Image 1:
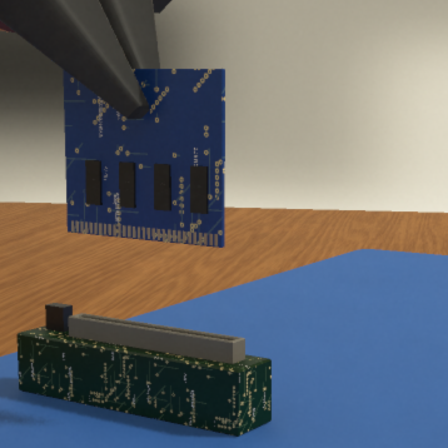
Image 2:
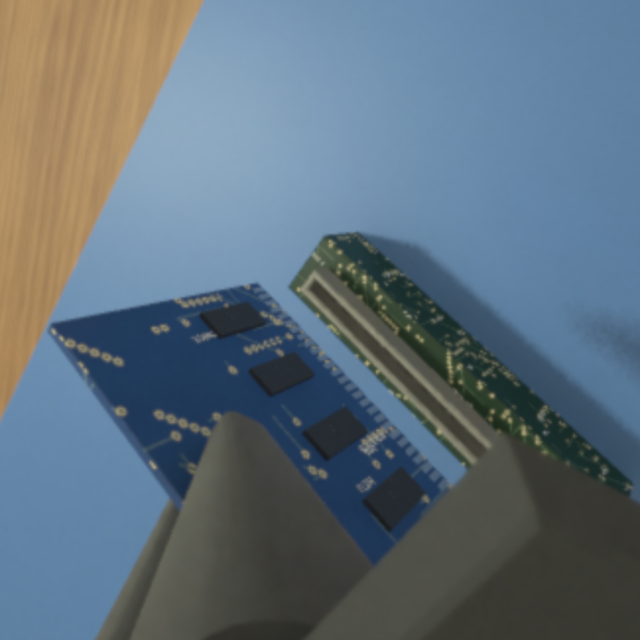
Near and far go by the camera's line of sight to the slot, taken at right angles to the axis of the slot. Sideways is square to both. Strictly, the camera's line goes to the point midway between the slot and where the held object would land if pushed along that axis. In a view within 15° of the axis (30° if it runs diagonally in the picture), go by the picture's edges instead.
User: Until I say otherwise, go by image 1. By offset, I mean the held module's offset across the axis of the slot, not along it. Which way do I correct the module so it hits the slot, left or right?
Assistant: right
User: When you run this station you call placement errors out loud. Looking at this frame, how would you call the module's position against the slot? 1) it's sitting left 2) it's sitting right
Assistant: 1
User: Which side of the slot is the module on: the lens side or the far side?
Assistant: the lens side
